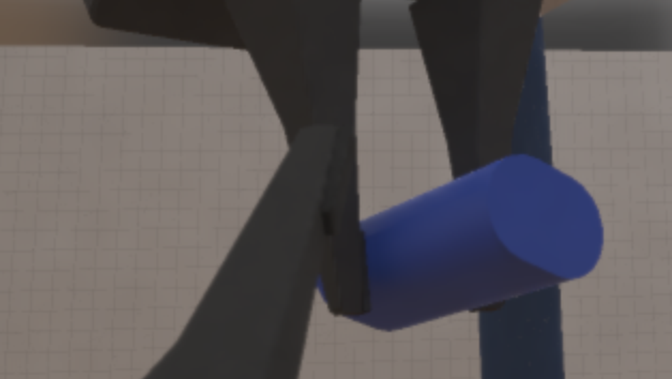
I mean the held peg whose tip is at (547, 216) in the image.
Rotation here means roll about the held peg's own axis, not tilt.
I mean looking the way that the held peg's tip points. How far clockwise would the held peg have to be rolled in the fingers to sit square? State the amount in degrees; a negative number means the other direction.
20

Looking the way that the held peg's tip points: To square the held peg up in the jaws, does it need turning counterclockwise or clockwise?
clockwise

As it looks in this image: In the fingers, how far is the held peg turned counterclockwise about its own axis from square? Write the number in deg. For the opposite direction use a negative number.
-20

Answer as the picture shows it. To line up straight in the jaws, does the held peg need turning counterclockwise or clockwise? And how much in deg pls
counterclockwise, 20 deg
